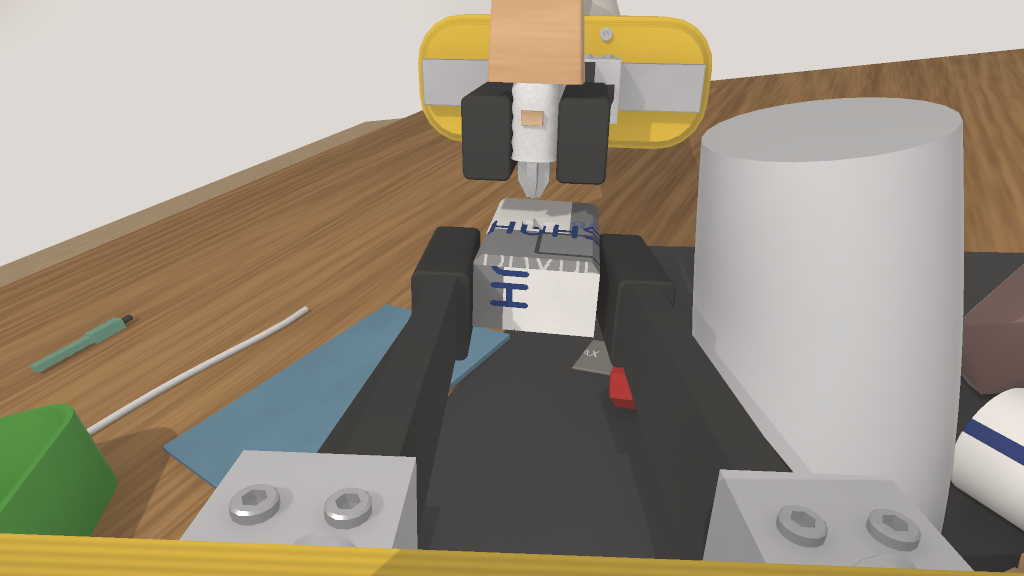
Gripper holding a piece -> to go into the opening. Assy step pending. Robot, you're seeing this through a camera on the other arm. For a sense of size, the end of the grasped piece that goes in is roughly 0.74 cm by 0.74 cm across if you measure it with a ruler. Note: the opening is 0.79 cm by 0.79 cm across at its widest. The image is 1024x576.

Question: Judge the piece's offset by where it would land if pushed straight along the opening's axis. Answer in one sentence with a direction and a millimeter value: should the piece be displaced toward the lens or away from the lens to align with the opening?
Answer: It should be displaced 1.5 mm toward the lens.
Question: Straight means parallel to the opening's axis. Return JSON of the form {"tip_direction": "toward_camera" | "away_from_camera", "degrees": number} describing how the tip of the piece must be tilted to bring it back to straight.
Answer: {"tip_direction": "away_from_camera", "degrees": 2}
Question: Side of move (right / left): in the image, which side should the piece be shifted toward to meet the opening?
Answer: Right
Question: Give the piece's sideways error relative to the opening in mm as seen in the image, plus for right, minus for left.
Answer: -1.5 mm
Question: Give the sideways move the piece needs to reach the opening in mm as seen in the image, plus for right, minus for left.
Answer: +1.5 mm
